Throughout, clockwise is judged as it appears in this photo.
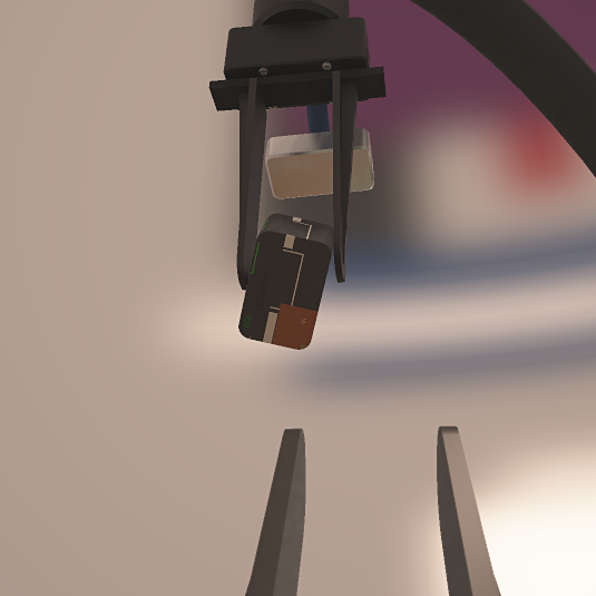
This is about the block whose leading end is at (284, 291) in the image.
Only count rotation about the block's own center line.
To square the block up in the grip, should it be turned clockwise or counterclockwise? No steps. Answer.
Counterclockwise
